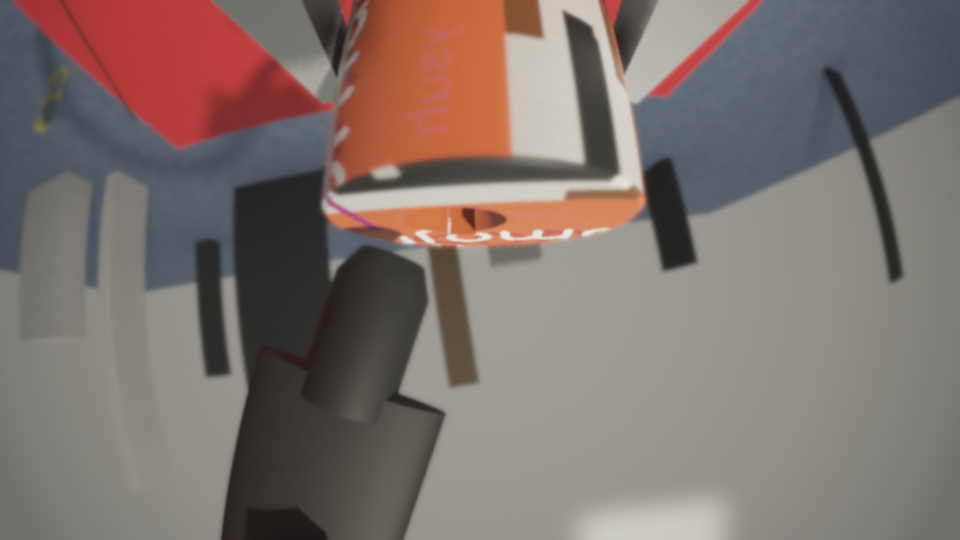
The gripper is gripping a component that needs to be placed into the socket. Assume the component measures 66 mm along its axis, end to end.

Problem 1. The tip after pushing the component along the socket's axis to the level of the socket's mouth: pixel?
(393, 226)

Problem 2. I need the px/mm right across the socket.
8.2

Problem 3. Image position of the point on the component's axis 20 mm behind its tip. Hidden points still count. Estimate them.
(342, 406)

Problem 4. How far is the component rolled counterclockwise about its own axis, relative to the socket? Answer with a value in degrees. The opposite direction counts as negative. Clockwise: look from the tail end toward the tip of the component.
-16

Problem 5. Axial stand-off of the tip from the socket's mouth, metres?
0.0041 m

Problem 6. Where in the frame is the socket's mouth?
(453, 221)

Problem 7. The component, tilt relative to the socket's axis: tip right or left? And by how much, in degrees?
20° right

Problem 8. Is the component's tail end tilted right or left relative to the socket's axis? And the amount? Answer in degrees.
20° left

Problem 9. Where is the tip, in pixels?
(392, 258)

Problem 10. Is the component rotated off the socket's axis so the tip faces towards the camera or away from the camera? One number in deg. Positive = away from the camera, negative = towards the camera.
3

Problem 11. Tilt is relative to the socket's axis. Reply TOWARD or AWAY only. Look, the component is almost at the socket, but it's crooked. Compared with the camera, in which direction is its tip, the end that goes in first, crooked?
AWAY

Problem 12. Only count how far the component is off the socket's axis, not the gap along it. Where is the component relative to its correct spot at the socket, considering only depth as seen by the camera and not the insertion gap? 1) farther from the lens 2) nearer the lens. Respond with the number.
1

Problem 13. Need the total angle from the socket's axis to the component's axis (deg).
20
